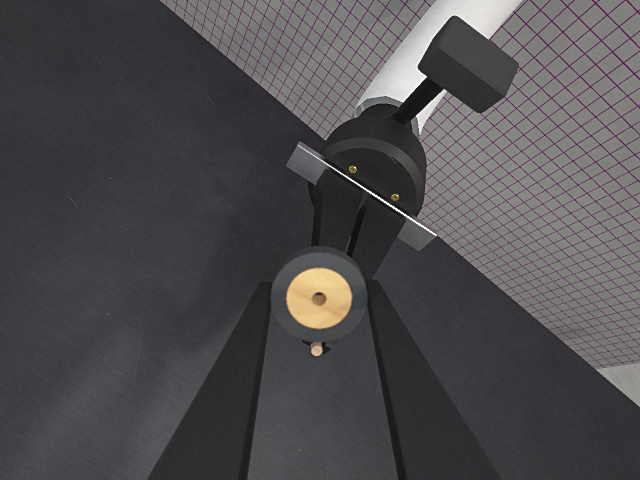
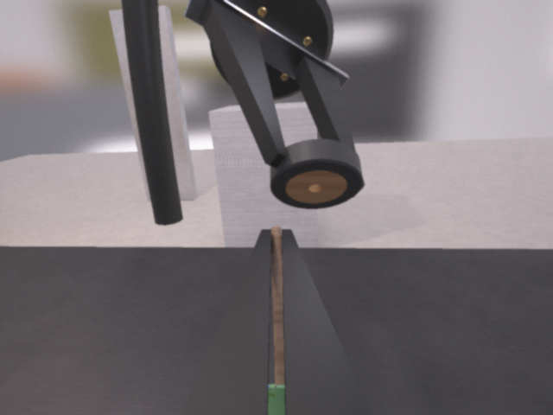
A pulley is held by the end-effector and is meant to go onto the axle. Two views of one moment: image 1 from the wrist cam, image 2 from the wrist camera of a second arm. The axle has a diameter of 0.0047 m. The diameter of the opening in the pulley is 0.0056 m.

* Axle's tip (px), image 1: (316, 350)
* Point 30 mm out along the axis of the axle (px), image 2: (274, 171)
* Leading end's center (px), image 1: (318, 289)
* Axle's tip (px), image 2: (276, 228)
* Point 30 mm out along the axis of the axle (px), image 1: (321, 394)
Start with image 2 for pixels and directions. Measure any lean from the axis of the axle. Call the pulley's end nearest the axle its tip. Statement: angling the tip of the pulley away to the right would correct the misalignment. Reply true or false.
true
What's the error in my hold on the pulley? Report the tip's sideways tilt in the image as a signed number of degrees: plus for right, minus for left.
-1.7°
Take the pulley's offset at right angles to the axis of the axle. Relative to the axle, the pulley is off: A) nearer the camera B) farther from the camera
A
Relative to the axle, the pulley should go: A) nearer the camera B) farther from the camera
B
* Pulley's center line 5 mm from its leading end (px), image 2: (315, 177)
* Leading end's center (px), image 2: (316, 188)
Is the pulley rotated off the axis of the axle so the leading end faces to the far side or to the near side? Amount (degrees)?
Near side, 3.3 deg
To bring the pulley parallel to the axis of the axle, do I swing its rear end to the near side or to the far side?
Near side
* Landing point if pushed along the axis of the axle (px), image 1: (318, 284)
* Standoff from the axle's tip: 6.0 mm
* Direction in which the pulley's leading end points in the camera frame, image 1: [-0.01, -0.26, 0.97]
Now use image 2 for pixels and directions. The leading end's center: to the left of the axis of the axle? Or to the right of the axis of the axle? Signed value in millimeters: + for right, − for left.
17.9
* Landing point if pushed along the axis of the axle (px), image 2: (317, 202)
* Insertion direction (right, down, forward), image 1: [-0.07, -0.23, 0.97]
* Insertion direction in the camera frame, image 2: [0.03, 0.90, -0.43]
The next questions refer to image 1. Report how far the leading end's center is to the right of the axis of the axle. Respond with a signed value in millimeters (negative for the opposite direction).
4.5
